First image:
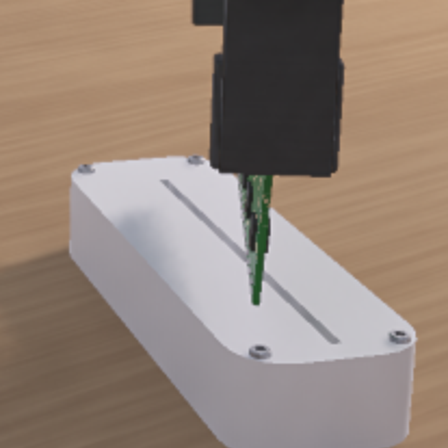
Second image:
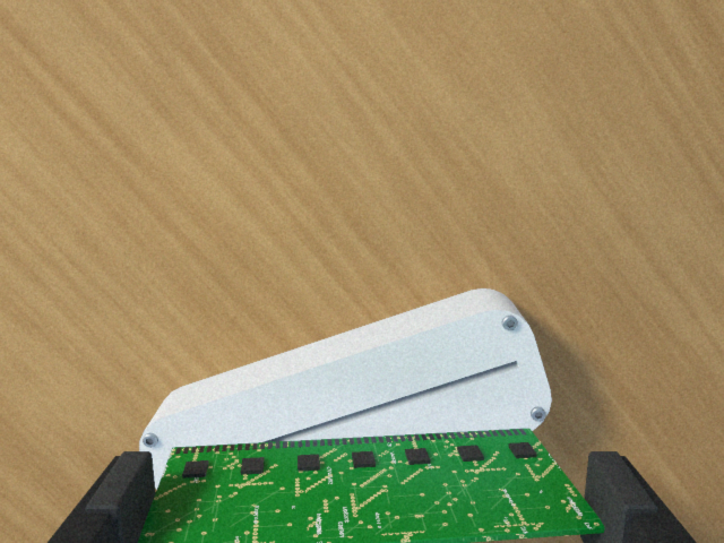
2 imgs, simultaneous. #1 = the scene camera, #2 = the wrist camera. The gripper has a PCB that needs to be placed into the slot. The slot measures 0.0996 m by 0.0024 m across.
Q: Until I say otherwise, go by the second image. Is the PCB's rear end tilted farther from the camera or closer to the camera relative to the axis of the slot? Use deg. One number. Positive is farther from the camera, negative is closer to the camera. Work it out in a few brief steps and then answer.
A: If it were straight, the PCB would be seen about 30° from end-on
It's seen about 28° from end-on
Its rear end leans 30 - 28 = 2° closer to the camera, so its leading end points farther from the camera
So: -2
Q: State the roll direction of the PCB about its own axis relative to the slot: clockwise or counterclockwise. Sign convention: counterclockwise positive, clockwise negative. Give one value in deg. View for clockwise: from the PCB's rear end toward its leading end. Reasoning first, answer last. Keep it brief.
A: Across its leading end, its midline runs from (182, 449) to (520, 430)
Matched to the slot, that would run from (196, 500) to (514, 379)
So it's rolled about 19° clockwise
So: -19
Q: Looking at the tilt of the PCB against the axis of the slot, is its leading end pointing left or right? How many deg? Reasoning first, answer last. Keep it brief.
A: Leading end at (356, 439)
30 mm back along its center line: (368, 501)
If it were straight, that would be at (354, 505)
The difference has a component of 14.1 px right
At about 4.33 px/mm, that's 14.1 / 4.33 = 3.3 mm
Its rear end leans asin(3.3 / 30) = 6° that way, so its leading end points left
So: left, 6°
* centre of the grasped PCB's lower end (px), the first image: (242, 195)
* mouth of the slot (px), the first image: (239, 252)
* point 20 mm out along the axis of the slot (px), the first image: (243, 169)
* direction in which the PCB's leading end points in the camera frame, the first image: [-0.01, 0.92, 0.38]
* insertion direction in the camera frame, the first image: [0.01, 0.96, 0.28]
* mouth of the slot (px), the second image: (356, 415)
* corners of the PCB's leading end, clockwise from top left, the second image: (182, 446), (520, 428), (520, 433), (182, 451)
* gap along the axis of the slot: 13.8 mm
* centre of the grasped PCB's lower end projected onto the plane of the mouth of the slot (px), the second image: (356, 415)
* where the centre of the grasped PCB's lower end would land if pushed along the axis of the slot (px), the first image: (239, 252)
